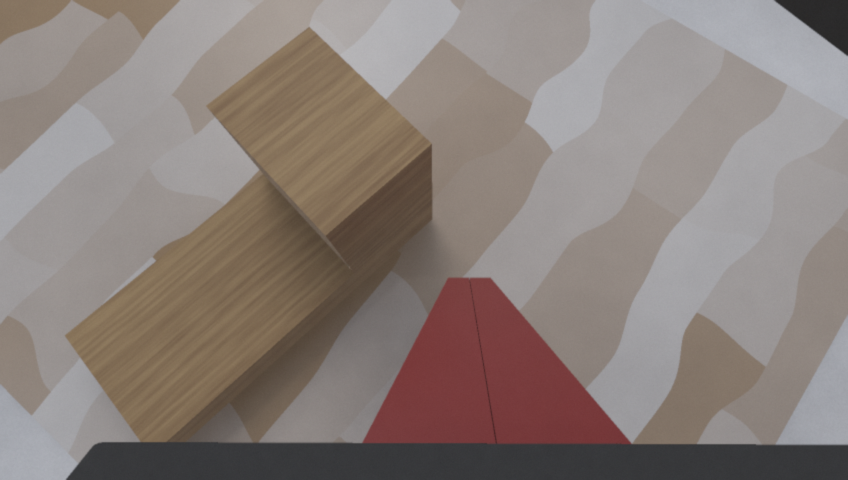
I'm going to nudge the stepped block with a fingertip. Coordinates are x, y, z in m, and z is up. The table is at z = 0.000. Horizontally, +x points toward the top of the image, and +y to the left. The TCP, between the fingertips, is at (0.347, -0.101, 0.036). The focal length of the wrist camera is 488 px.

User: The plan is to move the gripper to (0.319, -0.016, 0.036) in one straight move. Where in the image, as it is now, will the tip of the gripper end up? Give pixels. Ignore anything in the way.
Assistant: (163, 402)

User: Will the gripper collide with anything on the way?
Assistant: No

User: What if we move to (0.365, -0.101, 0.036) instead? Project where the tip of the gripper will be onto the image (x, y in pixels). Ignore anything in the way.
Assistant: (466, 241)

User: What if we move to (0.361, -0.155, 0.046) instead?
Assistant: (663, 245)

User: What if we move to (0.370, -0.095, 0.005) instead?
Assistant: (442, 252)

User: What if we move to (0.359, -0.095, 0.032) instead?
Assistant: (444, 265)
